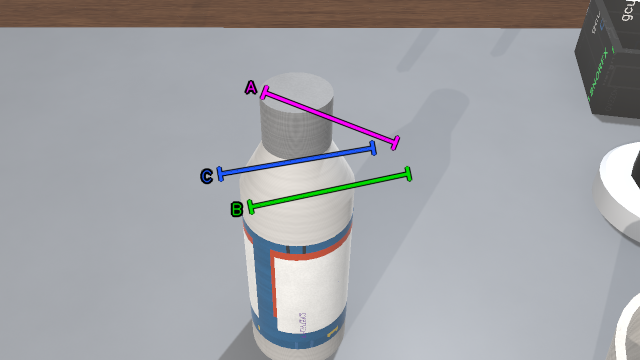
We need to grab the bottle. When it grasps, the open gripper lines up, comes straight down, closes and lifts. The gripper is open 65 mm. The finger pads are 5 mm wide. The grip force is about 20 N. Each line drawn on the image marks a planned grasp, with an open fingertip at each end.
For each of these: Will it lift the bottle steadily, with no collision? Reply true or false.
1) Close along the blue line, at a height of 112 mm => true
